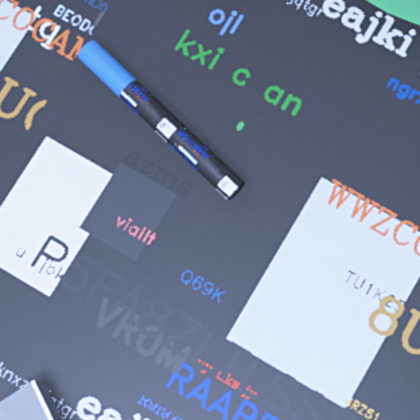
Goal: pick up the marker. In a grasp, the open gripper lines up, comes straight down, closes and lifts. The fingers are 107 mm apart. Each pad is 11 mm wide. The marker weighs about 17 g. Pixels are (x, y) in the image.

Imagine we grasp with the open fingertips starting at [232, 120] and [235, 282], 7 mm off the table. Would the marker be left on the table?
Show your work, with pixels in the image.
Way in: clear.
The fingers overlap it by 9 mm from their tips.
They meet a corner or a slope.
That's too steep for friction to hold.
Answer: Yes
